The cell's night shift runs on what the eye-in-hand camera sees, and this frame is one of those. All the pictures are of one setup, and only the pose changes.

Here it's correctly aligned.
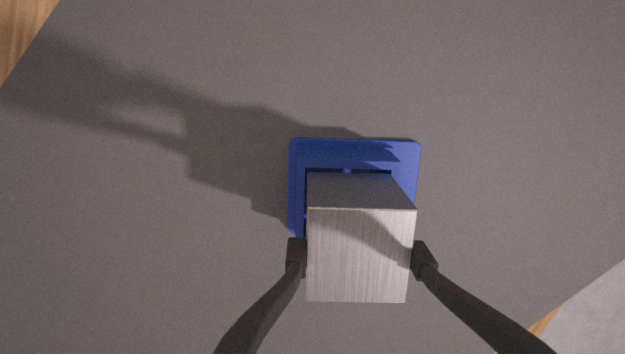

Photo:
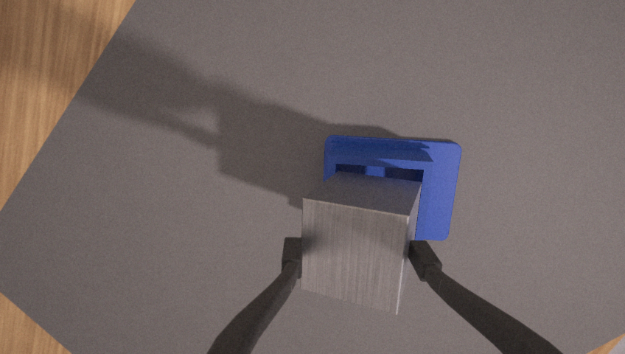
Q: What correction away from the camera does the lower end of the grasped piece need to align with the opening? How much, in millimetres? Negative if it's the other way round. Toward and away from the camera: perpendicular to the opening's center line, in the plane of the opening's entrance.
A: -2.5

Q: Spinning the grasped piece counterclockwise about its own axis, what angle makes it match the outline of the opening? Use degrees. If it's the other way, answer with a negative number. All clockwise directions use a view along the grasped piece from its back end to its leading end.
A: 0.1
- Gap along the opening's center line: 6.8 mm
